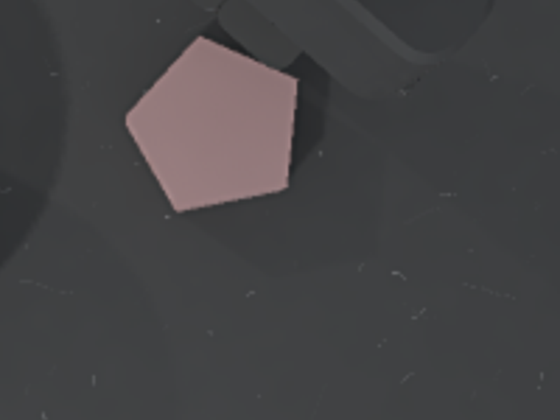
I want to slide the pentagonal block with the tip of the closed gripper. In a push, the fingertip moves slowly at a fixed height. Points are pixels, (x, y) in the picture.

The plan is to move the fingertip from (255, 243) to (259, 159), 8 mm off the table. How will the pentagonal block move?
It slides, and turns counterclockwise by about 30° (seen from above).
